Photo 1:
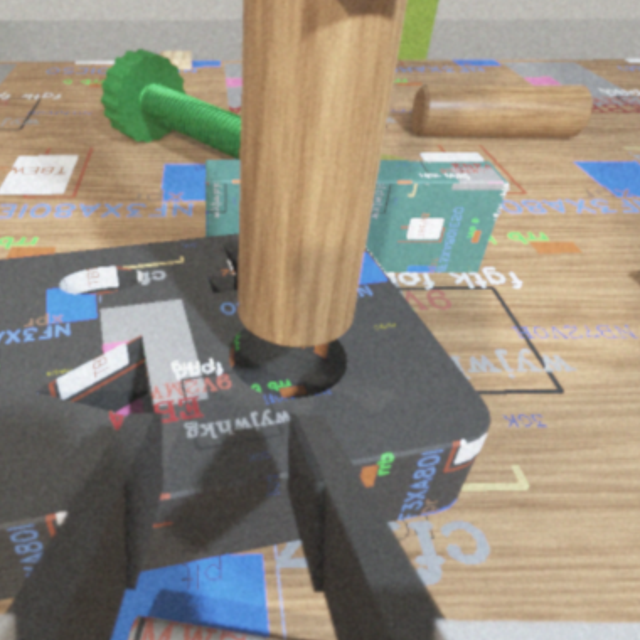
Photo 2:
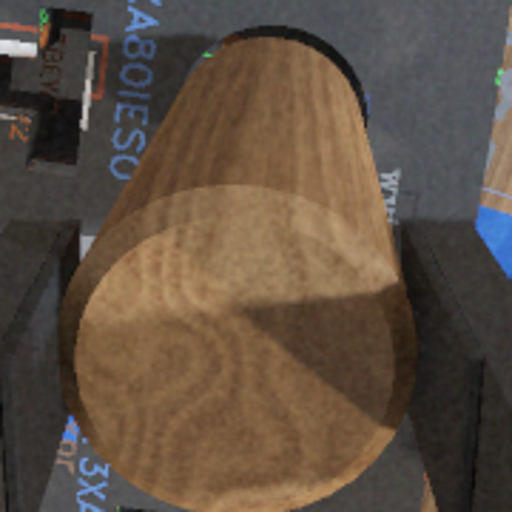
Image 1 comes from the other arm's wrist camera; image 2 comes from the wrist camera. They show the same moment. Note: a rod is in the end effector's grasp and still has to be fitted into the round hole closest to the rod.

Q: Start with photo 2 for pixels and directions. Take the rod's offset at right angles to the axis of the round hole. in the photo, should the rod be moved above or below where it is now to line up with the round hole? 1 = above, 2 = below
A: 2
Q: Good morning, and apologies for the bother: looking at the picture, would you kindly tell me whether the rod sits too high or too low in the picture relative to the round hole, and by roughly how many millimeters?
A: Too high, by 1 mm
